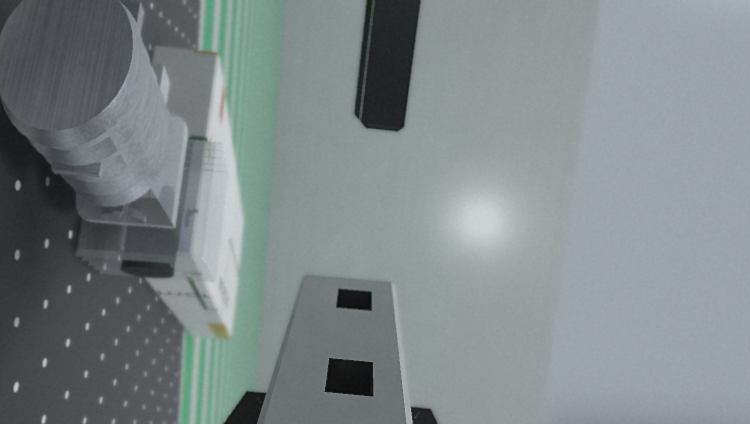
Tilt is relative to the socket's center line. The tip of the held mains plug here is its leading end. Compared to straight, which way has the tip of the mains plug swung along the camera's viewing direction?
Toward the camera
